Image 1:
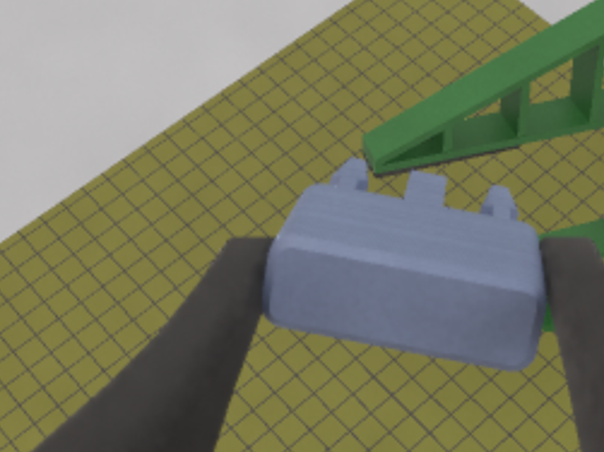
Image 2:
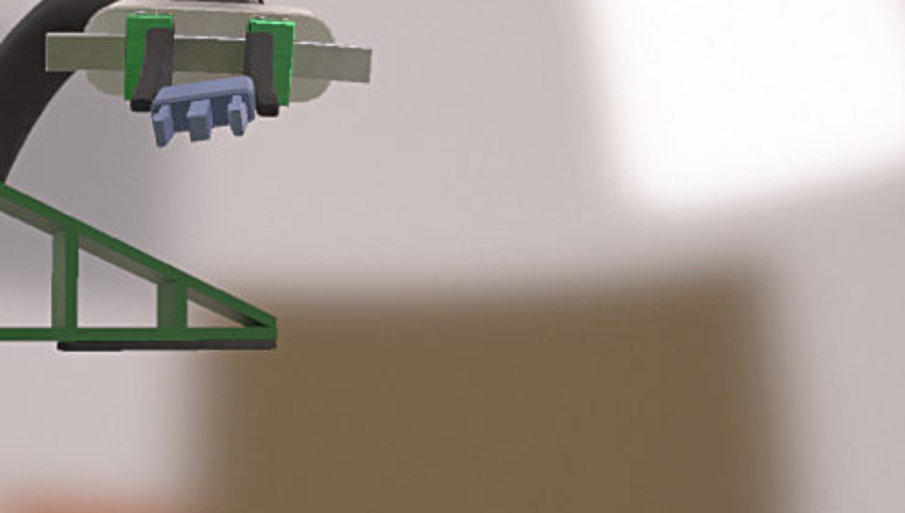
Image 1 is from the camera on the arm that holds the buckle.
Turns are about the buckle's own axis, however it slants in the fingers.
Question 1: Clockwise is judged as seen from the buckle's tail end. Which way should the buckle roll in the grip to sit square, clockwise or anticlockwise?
Anticlockwise
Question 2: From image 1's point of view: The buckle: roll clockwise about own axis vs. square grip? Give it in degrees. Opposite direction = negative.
11
